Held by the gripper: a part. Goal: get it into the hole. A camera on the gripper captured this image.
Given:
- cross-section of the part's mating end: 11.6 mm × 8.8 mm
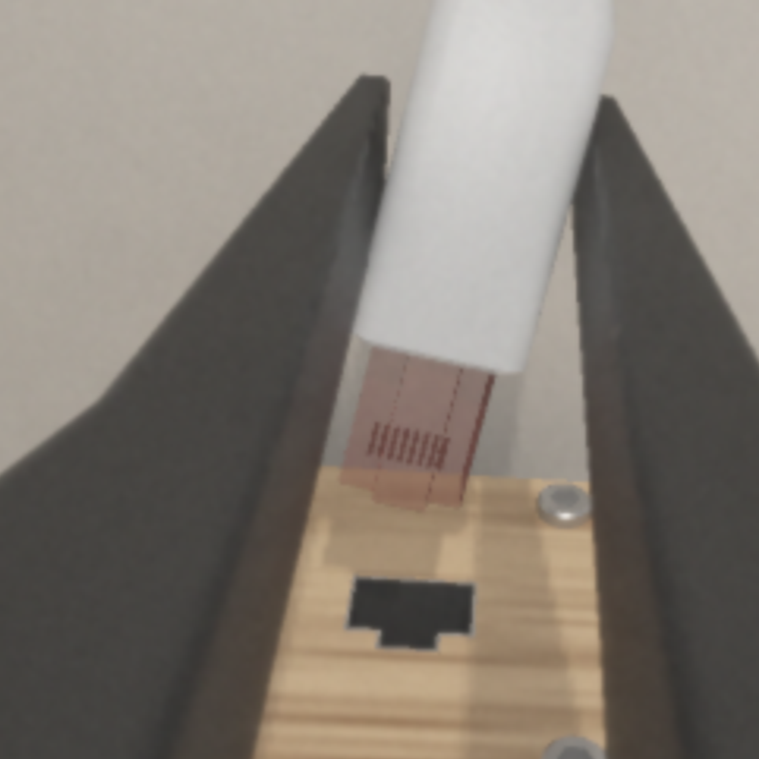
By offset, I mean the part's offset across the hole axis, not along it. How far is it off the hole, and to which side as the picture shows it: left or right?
1.9 mm to the left
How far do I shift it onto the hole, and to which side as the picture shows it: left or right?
1.9 mm to the right
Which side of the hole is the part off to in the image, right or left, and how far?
Left, 1.9 mm
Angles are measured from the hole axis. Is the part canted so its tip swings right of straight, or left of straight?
Left
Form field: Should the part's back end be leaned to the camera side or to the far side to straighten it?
The back end should be leaned 12° to the camera side.
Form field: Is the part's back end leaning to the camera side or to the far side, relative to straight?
The back end leans 12° to the far side.
